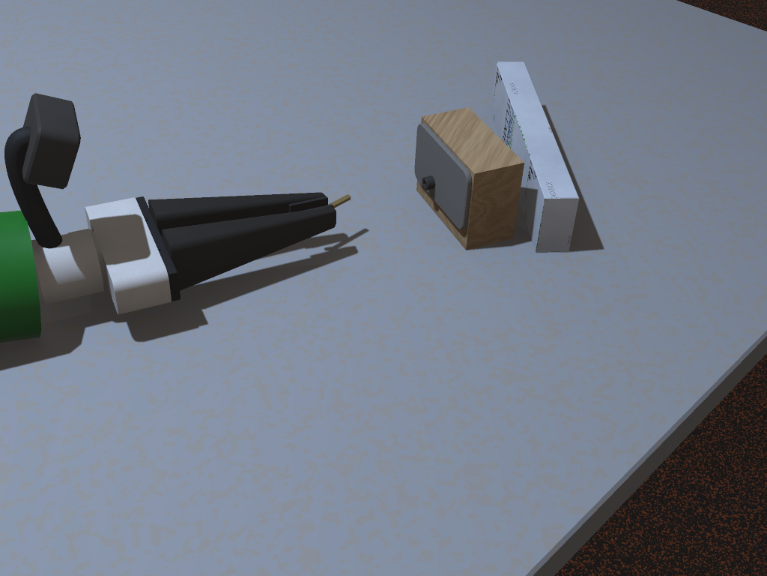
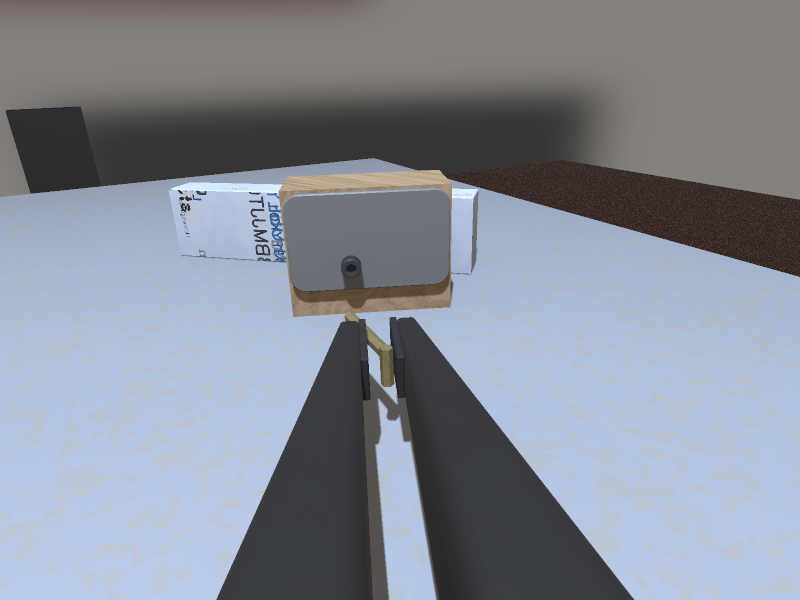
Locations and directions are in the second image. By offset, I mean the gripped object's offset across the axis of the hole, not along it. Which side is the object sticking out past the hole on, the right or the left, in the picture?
left
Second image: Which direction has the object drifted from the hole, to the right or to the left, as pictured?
It has drifted to the left.
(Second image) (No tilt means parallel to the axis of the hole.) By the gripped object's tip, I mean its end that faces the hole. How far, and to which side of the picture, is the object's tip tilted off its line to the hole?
21° to the left
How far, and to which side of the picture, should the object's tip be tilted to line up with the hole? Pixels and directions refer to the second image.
21° to the right
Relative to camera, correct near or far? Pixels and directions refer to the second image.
Far
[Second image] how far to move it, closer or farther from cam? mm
farther, 2.5 mm
